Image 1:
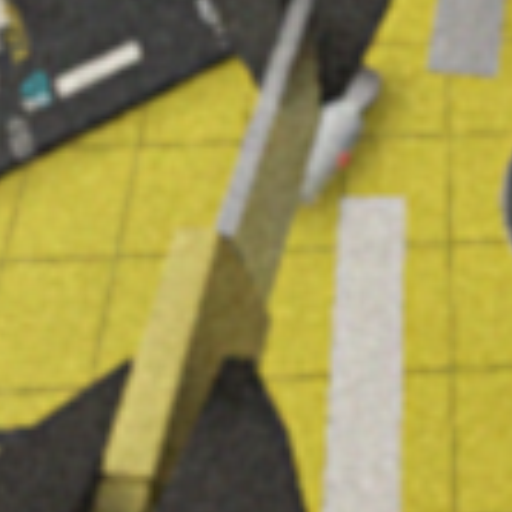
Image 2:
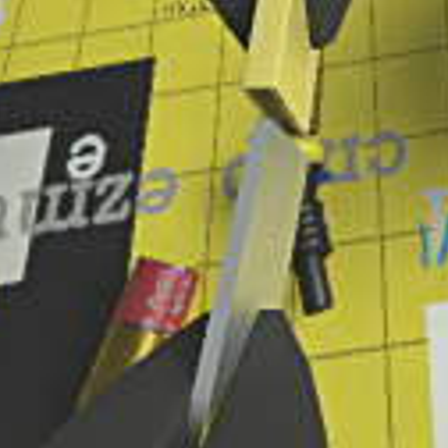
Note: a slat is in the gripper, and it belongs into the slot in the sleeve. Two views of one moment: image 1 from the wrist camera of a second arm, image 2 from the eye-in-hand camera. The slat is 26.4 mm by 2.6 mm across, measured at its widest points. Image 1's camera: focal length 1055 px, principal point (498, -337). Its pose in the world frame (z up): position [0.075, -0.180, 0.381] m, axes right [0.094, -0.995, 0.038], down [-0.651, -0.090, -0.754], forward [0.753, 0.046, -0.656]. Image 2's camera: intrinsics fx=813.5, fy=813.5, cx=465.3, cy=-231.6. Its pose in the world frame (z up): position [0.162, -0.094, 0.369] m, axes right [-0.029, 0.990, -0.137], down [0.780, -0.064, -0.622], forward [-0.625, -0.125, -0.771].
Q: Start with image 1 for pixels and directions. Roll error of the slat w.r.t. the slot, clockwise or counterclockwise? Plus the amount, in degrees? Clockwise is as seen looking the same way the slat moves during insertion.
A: Counterclockwise, 3°

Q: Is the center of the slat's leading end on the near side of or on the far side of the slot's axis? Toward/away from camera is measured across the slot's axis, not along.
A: Far side

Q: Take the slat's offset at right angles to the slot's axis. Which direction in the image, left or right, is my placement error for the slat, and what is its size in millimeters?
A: Right, 1.7 mm

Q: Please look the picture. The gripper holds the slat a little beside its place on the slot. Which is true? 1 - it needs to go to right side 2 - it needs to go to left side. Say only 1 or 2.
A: 2
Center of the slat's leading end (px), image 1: (241, 276)
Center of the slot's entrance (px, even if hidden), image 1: (228, 276)
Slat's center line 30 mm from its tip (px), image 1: (306, 70)
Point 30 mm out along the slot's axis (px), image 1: (285, 58)
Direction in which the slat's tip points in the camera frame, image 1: [-0.15, 0.63, -0.76]
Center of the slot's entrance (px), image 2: (276, 114)
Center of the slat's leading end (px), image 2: (284, 138)
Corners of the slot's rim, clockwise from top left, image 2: (250, 88), (269, 89), (299, 135), (283, 135)
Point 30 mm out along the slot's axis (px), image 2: (241, 329)
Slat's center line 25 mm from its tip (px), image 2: (249, 310)
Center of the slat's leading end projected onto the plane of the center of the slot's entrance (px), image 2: (286, 124)
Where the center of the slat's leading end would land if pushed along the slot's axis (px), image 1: (236, 294)
